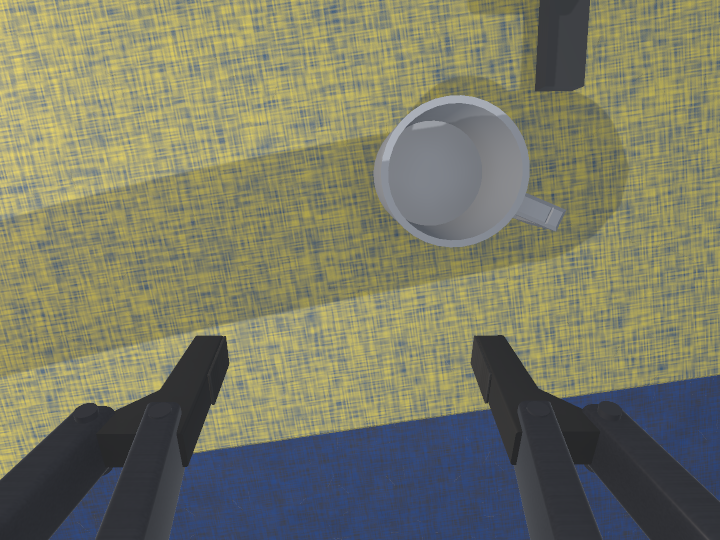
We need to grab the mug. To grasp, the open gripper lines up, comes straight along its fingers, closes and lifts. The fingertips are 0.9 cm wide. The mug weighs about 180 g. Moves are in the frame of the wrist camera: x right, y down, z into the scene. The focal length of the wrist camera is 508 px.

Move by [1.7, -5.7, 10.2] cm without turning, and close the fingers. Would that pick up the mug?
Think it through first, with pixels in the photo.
Open fingertips: [319, 194] and [459, 194]
Their height above the table: 8.5 cm
Way in: clear.
Between the pads: nothing. They close 0.4 cm short of it.
Answer: No.

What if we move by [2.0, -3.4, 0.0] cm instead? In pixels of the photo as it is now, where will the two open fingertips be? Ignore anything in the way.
[302, 225] and [546, 225]

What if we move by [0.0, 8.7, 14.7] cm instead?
[296, 464] and [414, 464]
